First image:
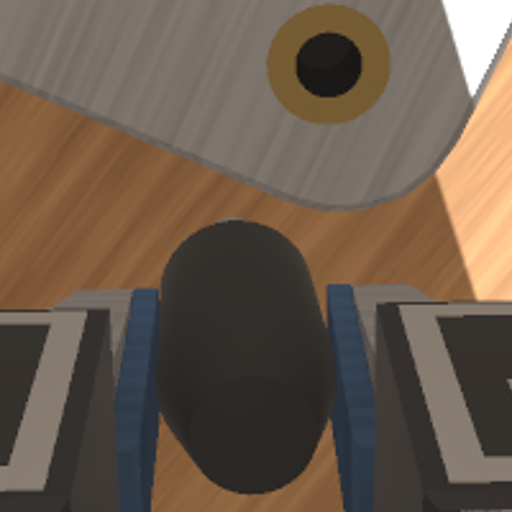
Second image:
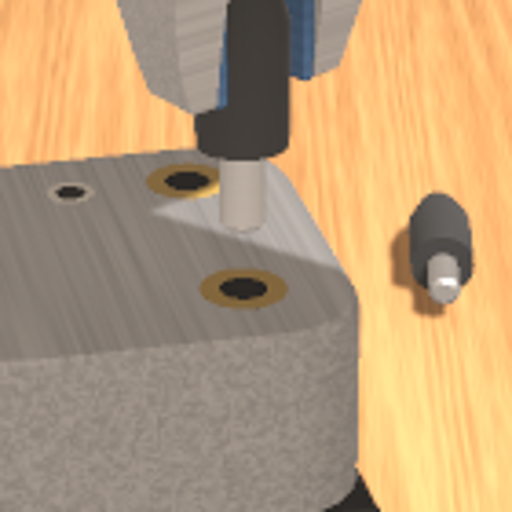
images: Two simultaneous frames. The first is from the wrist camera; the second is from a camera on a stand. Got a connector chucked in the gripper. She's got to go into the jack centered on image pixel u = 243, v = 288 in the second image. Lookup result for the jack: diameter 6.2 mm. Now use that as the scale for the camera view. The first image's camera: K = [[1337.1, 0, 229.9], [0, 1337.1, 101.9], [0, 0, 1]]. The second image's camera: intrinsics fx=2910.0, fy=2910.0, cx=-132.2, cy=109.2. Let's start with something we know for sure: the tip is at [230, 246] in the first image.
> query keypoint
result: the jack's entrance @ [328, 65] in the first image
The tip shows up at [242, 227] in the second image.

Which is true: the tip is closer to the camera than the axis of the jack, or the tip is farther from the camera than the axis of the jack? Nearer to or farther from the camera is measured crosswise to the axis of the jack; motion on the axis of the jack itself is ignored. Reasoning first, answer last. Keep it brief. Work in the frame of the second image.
The second image: tip at [242, 227], jack at [243, 288]
The first image: tip at [230, 246], jack at [328, 65]
Let g be the gap along the axis, d the offset away from the second image's camera, and s the offset to the right in the second image
s ≈ -0.1 mm
In the second image it looks 7.5 mm out along the axis: 0.89 g + 0.46 d = 7.5
In the first image it looks -12.0 mm across the axis (right is positive): 0.81 d + 0.58 s = -12.0
Solving: g = 16.0 mm, d = -14.7 mm
Final answer: Closer
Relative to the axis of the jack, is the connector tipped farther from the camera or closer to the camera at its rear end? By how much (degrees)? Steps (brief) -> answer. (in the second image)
If it were straight, the connector would be seen about 64° from end-on
It's seen about 67° from end-on
Its rear end leans 67 - 64 = 3° farther from the camera, so its tip points closer to the camera
Final answer: 3 deg farther
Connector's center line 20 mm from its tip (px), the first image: [242, 340]
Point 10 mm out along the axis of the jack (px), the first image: [337, 93]
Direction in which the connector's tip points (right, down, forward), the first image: [-0.04, -0.22, 0.98]
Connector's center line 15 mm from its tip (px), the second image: [242, 113]
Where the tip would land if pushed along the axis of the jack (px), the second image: [242, 342]
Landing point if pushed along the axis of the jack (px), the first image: [230, 183]
